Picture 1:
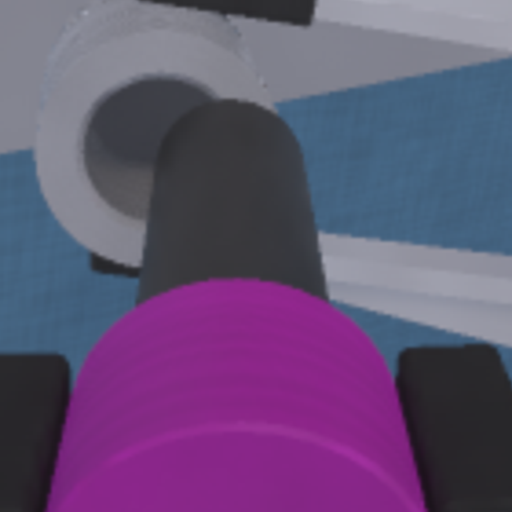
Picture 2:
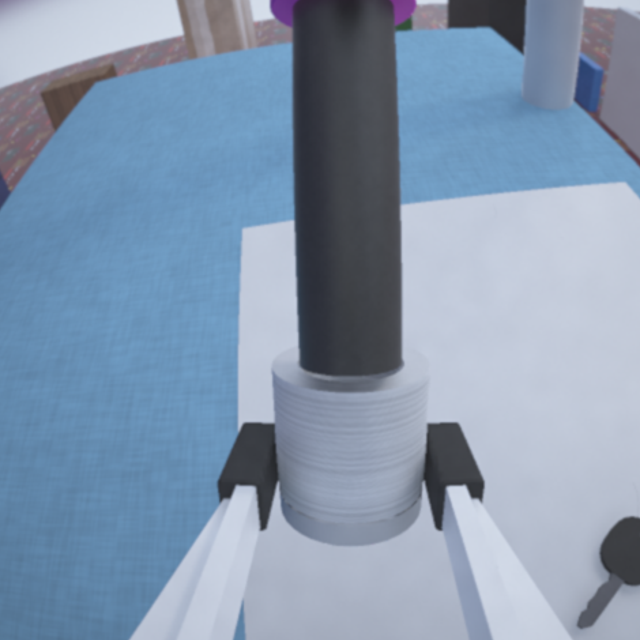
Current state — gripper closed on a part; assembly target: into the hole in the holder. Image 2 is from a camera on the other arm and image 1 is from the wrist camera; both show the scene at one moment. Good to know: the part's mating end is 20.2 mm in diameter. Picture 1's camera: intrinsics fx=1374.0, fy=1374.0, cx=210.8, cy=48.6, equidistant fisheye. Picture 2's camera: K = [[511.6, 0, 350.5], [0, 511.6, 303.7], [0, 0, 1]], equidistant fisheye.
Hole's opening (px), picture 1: (159, 153)
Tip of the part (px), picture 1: (230, 171)
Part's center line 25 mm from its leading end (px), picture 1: (231, 239)
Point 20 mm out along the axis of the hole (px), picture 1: (167, 203)
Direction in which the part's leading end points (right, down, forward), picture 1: [0.01, -0.24, 0.97]
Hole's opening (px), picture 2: (350, 362)
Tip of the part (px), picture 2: (351, 362)
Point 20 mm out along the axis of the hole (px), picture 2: (350, 269)
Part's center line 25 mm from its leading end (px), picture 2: (348, 232)
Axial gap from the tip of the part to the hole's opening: 0.0033 m
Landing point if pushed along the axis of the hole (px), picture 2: (351, 378)
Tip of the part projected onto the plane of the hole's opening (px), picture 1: (227, 163)
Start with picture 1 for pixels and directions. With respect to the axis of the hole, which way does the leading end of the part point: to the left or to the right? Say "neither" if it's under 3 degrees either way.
Right
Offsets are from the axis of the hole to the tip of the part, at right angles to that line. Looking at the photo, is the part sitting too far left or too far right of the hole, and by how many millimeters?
Too far right, 8.8 mm
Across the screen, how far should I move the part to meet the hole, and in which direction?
8.8 mm to the left
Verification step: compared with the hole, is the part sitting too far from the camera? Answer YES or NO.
YES
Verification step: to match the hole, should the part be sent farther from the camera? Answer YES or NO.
NO
